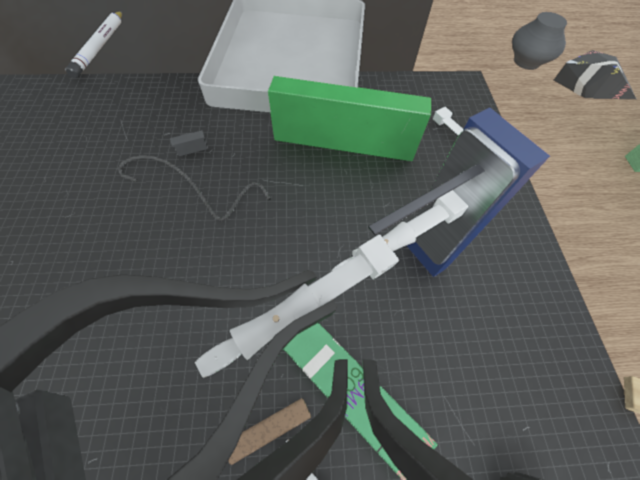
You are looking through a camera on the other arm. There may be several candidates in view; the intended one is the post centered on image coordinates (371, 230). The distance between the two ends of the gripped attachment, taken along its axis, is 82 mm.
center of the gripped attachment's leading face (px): [386, 250]
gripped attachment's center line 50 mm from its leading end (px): [280, 318]
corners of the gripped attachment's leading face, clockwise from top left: [379, 233], [399, 259], [392, 266], [374, 242]
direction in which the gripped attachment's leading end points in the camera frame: [0.83, -0.50, 0.26]
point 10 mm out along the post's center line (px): [352, 241]
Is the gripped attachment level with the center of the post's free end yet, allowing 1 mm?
yes
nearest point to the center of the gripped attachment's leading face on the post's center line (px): [370, 231]
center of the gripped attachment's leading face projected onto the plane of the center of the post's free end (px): [387, 250]
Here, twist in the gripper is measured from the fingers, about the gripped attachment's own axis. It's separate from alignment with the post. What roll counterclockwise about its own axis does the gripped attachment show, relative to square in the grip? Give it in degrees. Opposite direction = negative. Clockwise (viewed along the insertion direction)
-7.7
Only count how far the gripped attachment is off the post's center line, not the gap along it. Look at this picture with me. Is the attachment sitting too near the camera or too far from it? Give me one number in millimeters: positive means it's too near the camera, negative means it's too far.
+3.1 mm
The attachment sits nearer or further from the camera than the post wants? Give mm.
Nearer, 3.1 mm.
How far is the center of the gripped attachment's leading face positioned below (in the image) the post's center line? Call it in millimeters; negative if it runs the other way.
10.2
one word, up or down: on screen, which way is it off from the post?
down
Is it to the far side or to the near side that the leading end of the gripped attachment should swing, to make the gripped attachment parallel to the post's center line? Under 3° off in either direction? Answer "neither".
neither
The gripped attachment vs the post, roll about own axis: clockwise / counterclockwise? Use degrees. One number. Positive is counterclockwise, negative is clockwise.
-7.7
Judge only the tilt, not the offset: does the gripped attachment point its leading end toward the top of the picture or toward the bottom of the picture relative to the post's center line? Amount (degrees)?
up, 1.2°
